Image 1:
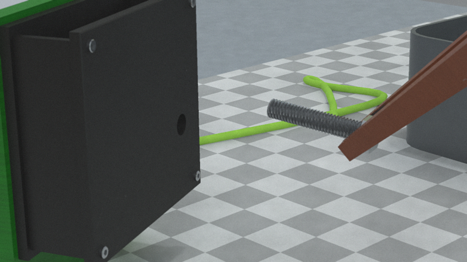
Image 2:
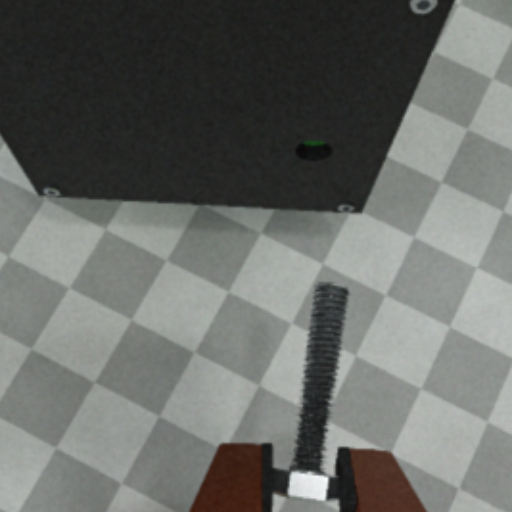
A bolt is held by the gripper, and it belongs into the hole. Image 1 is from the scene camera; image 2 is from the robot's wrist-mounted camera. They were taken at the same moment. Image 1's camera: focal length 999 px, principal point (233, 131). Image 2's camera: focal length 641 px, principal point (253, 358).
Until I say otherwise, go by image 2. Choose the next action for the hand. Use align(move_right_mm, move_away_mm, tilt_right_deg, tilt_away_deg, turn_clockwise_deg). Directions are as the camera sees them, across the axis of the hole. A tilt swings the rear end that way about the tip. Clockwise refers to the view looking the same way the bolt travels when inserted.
align(-4.8, 9.1, 7, -7, 0)
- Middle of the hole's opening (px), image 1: (181, 124)
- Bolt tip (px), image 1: (270, 107)
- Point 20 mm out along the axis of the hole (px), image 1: (227, 129)
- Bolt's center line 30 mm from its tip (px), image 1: (341, 127)
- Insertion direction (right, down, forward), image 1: [-0.93, -0.10, 0.36]
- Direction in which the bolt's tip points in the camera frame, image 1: [-0.88, -0.25, 0.40]
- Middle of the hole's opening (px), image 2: (313, 151)
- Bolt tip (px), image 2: (332, 286)
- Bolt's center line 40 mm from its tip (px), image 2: (305, 477)
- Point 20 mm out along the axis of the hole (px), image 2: (311, 229)
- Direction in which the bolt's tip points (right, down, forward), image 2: [0.15, -0.98, 0.10]
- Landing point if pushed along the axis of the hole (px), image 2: (335, 128)
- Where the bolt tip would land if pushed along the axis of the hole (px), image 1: (184, 99)

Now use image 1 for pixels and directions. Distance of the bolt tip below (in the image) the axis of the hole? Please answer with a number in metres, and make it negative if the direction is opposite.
-0.0103

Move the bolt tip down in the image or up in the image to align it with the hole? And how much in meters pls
Down, 0.0103 m
